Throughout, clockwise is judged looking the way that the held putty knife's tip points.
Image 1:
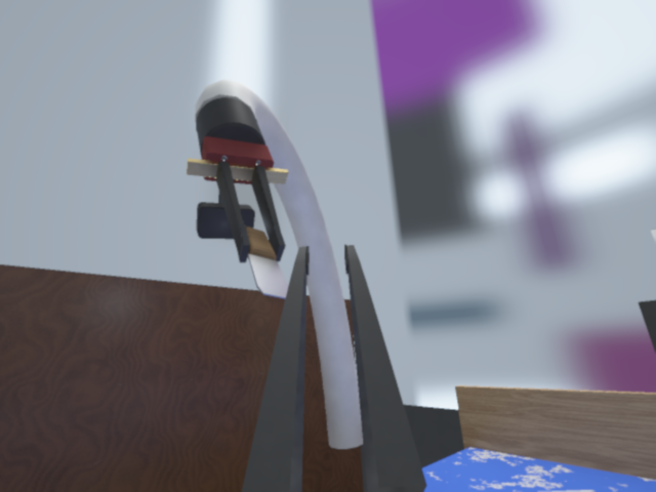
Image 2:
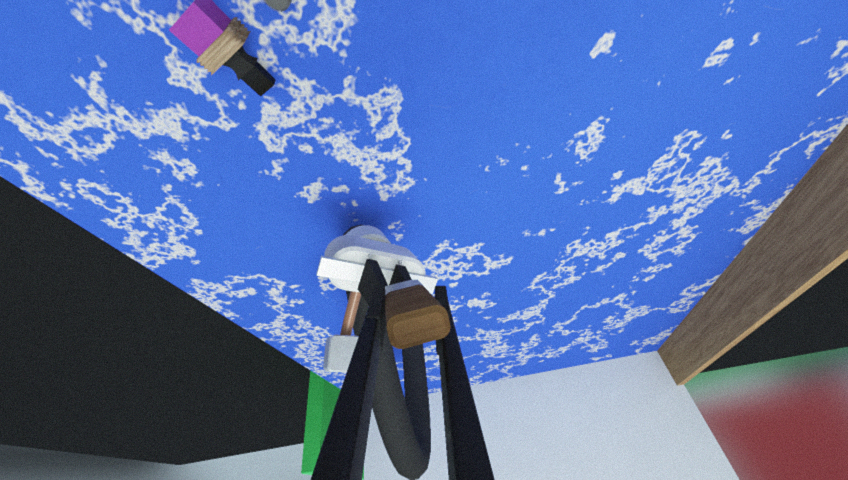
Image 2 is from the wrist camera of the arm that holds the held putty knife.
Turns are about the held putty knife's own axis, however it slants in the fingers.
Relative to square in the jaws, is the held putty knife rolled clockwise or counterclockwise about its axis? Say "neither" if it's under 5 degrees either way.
counterclockwise

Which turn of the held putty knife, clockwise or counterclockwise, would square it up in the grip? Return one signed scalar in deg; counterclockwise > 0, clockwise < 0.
-13.2
